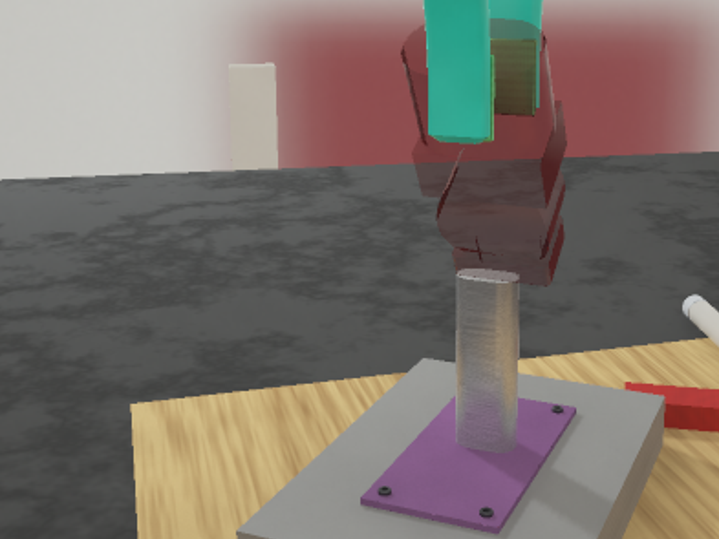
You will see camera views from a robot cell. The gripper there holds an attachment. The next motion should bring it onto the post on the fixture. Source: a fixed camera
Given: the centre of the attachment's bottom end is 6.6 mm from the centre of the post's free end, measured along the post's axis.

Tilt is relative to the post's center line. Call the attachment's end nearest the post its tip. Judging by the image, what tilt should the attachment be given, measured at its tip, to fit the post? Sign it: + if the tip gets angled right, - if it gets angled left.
-8°
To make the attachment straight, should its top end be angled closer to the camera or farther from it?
It should be angled farther from the camera.
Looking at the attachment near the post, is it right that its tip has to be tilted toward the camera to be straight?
Yes
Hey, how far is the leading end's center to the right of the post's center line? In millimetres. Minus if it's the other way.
+7.3
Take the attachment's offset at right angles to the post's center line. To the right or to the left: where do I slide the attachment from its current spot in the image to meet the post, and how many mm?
To the left, 7.3 mm
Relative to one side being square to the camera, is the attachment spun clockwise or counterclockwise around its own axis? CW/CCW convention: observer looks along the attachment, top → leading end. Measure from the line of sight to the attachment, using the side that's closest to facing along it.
clockwise
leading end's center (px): (510, 255)
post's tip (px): (487, 275)
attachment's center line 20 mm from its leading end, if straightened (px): (511, 194)
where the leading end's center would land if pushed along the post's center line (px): (510, 274)
